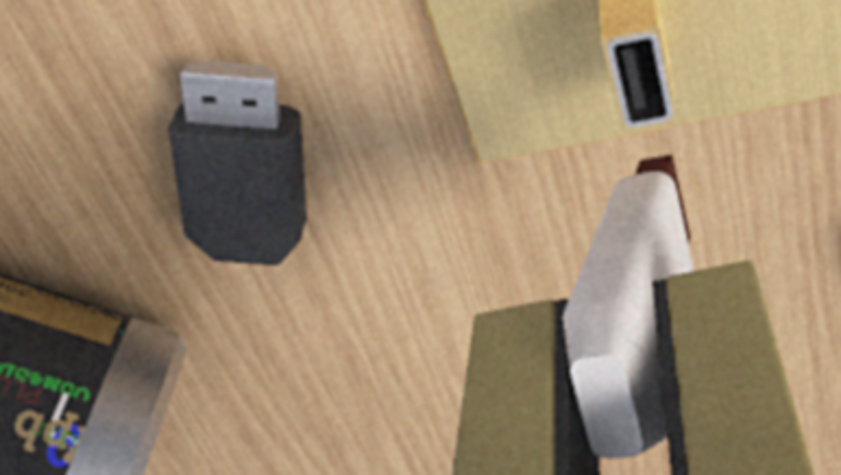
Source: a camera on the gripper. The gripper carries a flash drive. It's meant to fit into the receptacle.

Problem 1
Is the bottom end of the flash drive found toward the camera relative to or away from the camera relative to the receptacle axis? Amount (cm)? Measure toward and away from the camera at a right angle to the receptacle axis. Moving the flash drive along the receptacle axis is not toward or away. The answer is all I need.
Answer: Away, 1.07 cm
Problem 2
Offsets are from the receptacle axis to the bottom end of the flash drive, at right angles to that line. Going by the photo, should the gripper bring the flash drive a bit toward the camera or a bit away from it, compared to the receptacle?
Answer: A bit toward the camera, 10.7 mm.
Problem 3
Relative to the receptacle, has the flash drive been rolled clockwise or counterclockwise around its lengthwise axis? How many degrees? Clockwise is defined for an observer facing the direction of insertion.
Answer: Counterclockwise, 2°
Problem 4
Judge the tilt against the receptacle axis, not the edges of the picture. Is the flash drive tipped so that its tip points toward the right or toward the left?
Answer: Its tip points toward the right.
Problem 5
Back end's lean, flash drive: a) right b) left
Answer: b
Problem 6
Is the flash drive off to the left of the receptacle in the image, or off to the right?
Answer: It's off to the right.
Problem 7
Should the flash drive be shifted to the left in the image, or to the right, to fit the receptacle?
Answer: It should be shifted to the left.
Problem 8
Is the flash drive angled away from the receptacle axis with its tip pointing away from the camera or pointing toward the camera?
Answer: Away
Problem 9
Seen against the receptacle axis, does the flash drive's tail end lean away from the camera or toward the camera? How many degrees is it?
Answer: Toward, 17°
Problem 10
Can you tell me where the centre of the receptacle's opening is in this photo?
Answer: (640, 81)
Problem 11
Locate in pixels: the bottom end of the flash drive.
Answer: (665, 198)
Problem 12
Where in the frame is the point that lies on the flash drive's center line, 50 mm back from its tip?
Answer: (608, 405)
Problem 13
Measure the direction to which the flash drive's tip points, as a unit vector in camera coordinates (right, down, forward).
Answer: [0.24, -0.40, 0.88]
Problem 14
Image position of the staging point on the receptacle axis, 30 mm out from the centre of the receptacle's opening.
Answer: (656, 224)
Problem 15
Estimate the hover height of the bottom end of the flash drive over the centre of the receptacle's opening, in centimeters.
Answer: 1.22 cm
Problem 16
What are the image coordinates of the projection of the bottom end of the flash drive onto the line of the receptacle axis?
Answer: (646, 133)
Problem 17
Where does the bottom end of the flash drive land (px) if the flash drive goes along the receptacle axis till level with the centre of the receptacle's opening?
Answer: (658, 144)
